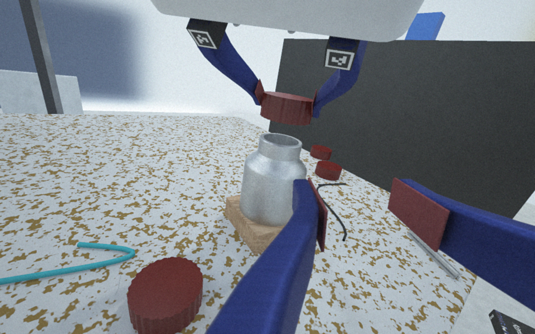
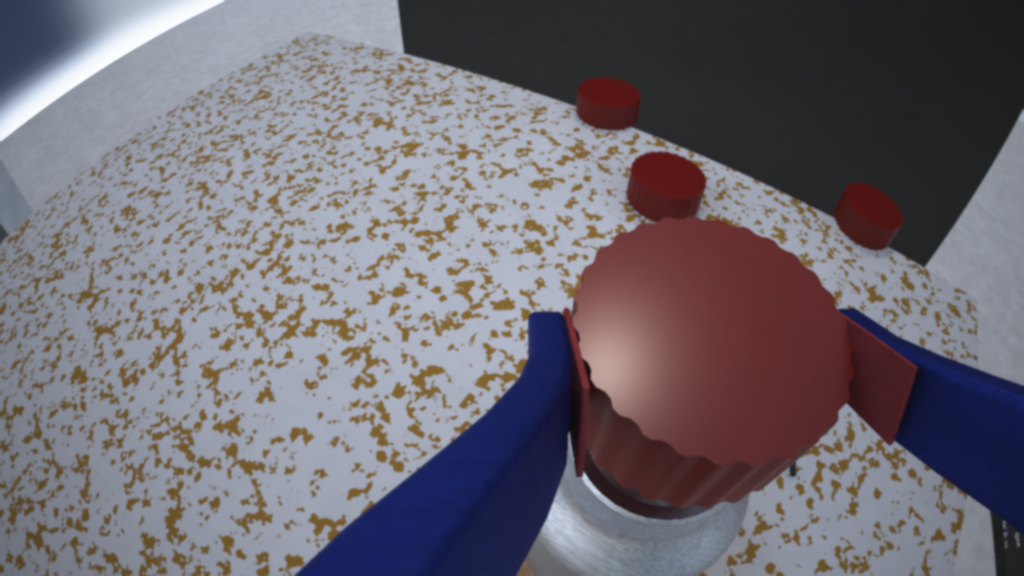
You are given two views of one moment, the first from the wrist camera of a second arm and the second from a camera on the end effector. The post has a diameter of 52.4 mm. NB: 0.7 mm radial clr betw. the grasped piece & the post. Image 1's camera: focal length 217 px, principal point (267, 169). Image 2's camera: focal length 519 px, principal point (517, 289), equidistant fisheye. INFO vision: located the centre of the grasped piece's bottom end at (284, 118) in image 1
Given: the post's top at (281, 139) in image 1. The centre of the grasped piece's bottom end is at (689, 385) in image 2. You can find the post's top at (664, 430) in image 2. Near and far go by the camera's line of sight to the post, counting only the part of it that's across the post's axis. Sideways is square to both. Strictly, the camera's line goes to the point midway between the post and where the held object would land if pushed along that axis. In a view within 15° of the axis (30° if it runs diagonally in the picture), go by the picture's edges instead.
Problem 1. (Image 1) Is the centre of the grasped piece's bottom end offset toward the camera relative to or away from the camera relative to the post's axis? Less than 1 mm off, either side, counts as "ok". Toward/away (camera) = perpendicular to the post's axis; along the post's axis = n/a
ok
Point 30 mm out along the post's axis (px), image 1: (286, 114)
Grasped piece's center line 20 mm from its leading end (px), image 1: (288, 100)
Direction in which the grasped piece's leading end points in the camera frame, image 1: [-0.16, 0.90, 0.41]
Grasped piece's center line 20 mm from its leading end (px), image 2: (715, 336)
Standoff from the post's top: 25.2 mm
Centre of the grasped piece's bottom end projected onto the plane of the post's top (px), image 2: (663, 430)
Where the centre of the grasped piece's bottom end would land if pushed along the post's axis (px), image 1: (280, 139)
